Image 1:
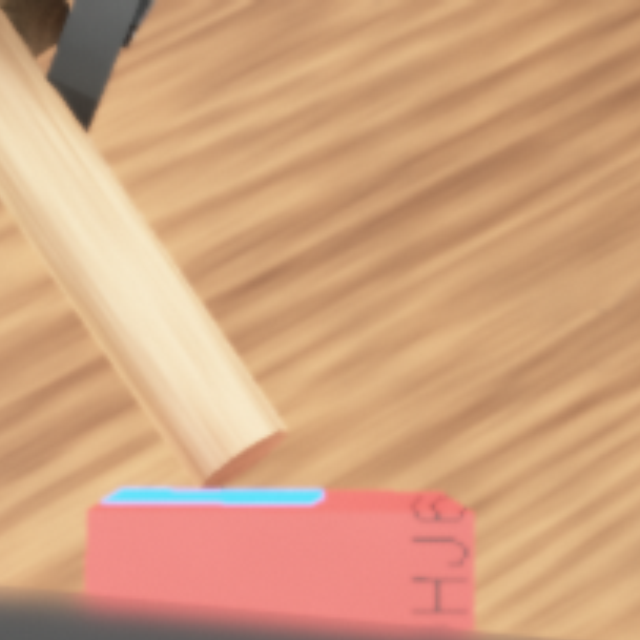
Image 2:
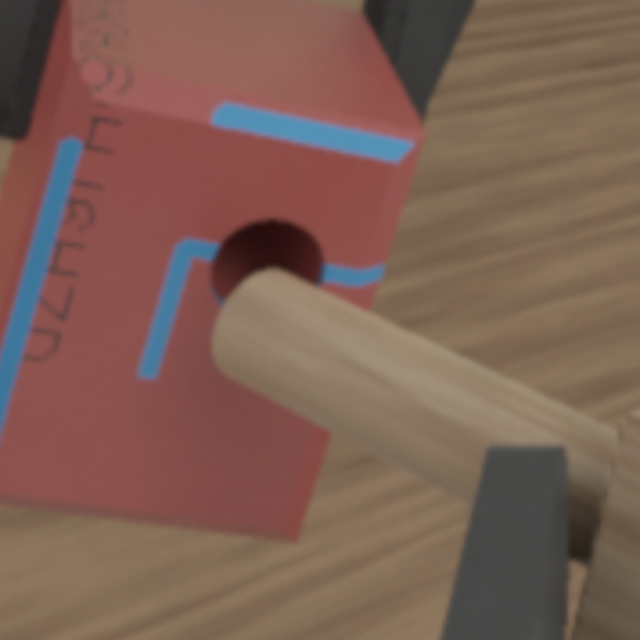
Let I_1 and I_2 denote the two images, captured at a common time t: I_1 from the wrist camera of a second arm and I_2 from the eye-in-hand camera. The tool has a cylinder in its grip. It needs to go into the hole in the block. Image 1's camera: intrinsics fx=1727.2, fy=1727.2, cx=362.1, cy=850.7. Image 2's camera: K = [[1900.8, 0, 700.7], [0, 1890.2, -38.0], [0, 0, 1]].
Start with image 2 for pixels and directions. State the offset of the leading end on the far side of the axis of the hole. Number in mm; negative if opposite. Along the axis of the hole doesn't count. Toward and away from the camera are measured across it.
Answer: 1
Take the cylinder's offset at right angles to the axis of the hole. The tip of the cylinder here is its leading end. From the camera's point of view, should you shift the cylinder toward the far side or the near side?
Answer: The near side
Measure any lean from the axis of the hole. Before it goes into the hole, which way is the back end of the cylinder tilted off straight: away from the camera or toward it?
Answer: The back end is tilted 11.6° away from the camera.
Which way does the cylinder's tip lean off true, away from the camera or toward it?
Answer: Toward
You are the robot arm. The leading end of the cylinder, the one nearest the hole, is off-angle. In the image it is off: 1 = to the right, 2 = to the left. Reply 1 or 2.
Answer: 2
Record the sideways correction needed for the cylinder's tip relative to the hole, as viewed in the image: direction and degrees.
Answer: Right, 33.9°
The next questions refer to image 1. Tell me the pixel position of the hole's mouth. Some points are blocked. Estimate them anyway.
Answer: x=230, y=529
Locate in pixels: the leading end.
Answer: x=243, y=461
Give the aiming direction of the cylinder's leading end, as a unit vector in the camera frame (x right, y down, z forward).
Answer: [0.56, 0.82, 0.05]
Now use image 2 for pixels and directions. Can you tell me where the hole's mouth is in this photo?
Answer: x=267, y=271
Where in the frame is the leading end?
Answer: x=258, y=324
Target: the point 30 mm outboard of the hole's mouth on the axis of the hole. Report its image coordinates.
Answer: x=319, y=473
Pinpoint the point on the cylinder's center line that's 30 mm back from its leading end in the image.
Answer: x=581, y=488
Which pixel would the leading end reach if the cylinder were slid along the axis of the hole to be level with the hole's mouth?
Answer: x=250, y=291
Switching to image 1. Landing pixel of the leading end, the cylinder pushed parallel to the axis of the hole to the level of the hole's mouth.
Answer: x=242, y=536
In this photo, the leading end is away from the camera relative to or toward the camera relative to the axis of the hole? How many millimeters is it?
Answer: Away, 2 mm
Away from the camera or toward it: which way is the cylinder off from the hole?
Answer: away
